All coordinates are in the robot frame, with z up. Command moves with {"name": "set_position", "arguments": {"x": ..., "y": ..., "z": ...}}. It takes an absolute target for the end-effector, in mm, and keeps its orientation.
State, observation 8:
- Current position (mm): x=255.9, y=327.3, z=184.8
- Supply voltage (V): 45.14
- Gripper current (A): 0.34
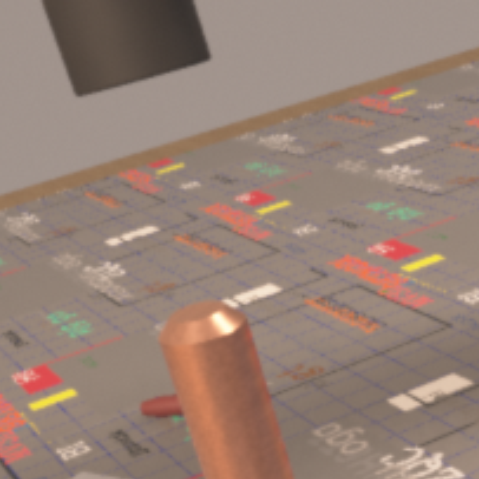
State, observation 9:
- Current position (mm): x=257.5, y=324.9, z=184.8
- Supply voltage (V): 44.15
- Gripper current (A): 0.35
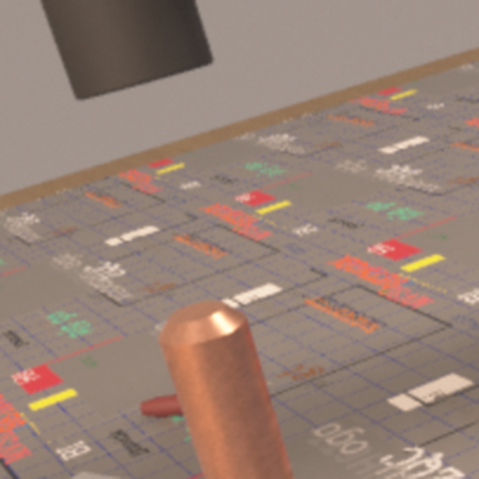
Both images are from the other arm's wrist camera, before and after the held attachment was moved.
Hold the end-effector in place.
{"name": "set_position", "arguments": {"x": 257.5, "y": 324.9, "z": 184.8}}
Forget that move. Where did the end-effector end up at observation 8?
x=255.9, y=327.3, z=184.8
